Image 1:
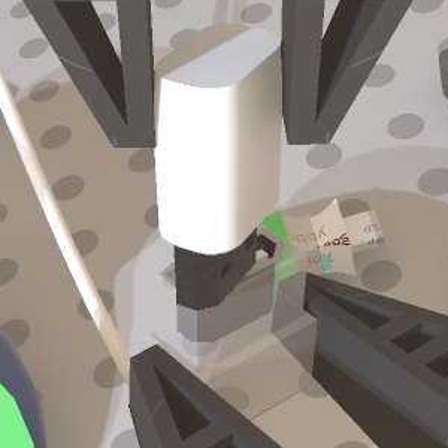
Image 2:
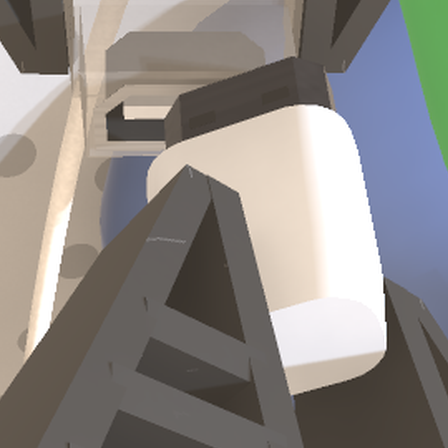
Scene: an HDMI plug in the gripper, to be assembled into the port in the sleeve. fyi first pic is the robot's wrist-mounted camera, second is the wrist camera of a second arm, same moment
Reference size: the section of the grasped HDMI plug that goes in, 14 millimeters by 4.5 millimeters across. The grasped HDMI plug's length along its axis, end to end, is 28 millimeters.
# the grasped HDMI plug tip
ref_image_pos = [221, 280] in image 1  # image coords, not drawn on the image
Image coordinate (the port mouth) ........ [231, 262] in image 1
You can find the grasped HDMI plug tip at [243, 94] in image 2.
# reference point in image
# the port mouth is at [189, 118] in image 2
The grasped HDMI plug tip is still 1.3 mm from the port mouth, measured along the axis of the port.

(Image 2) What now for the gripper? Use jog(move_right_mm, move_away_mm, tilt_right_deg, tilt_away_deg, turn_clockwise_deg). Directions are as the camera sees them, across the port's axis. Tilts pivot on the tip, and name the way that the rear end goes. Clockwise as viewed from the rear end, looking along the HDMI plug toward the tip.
jog(-4.8, 2.9, 0, -1, 22)

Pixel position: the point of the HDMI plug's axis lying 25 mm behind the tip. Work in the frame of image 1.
[219, 83]

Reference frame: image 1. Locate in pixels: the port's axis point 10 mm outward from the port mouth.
[233, 193]

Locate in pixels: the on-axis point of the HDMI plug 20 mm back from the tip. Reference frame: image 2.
[264, 271]

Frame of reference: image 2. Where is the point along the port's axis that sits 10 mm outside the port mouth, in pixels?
[194, 197]

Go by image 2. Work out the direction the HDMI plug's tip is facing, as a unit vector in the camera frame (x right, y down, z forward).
[-0.08, -0.82, 0.57]

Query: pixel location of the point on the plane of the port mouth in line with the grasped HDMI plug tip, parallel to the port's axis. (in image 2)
[242, 85]

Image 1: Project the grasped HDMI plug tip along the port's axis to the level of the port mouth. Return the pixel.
[221, 288]

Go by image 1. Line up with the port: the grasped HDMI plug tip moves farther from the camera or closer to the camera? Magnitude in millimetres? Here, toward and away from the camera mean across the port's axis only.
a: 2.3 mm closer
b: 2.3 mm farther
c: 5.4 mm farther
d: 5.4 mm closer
c

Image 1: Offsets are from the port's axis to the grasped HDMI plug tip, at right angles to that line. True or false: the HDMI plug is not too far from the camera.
True
